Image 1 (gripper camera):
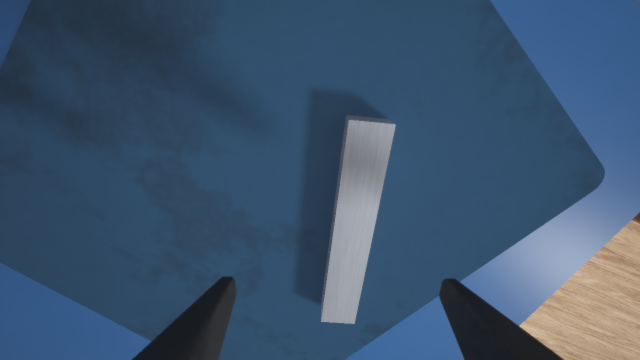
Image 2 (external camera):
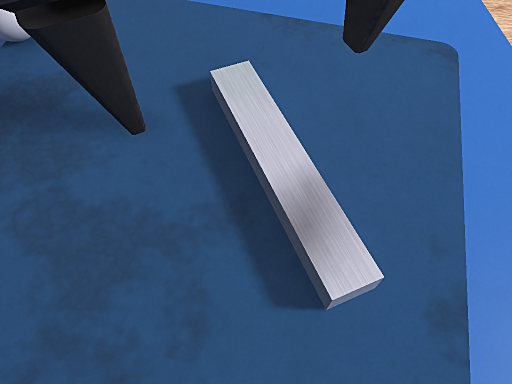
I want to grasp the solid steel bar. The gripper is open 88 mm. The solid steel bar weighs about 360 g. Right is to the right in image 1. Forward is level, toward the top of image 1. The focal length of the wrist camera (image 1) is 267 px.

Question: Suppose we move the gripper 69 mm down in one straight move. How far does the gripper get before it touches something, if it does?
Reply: About 60 mm
